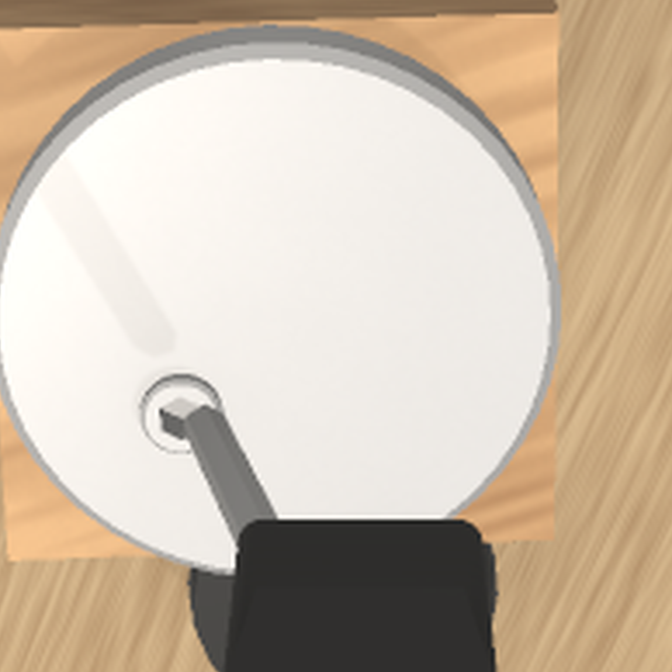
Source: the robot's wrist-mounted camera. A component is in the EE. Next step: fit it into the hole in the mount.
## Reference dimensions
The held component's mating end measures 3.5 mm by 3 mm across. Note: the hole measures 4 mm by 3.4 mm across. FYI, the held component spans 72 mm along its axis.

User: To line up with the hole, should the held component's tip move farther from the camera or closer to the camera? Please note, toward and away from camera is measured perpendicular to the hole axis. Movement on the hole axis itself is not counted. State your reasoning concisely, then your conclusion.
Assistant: Tip at (204, 424), hole at (181, 418)
Gap along the axis ≈ 4.9 mm
Pushed straight in, it lands at (205, 398)
Its miss has a component of 20.7 px closer to the camera
Scale that way ≈ 11.16 px/mm
Offset = 20.7 / 11.16 = 1.9 mm
Answer: Farther
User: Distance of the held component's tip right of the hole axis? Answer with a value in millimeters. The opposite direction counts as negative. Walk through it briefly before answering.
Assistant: Tip at (204, 424), hole at (181, 418)
Gap along the axis ≈ 4.9 mm
Pushed straight in, it lands at (205, 398)
Its miss has a component of 23.4 px right
Scale that way ≈ 12.18 px/mm
Offset = 23.4 / 12.18 = 1.9 mm
Answer: +1.9
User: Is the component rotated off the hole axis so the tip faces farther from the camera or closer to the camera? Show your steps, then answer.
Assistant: Tip at (204, 424)
20 mm back along its center line: (245, 507)
If it were straight, that would be at (199, 541)
The difference has a component of 32.8 px closer to the camera
At about 12.59 px/mm, that's 32.8 / 12.59 = 2.6 mm
Its rear end leans asin(2.6 / 20) = 7° that way, so its tip points farther from the camera
Answer: Farther
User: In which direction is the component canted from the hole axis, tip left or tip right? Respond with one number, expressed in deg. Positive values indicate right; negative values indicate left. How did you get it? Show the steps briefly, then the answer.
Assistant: Tip at (204, 424)
20 mm back along its center line: (245, 507)
If it were straight, that would be at (199, 541)
The difference has a component of 43.8 px right
At about 13.94 px/mm, that's 43.8 / 13.94 = 3.1 mm
Its rear end leans asin(3.1 / 20) = 9° that way, so its tip points left
Answer: -9
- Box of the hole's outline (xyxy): [159, 397, 202, 439]
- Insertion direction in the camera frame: [-0.05, -0.29, 0.95]
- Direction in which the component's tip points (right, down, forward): [-0.21, -0.17, 0.96]
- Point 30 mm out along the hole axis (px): (169, 598)
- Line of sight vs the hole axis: 25 degrees
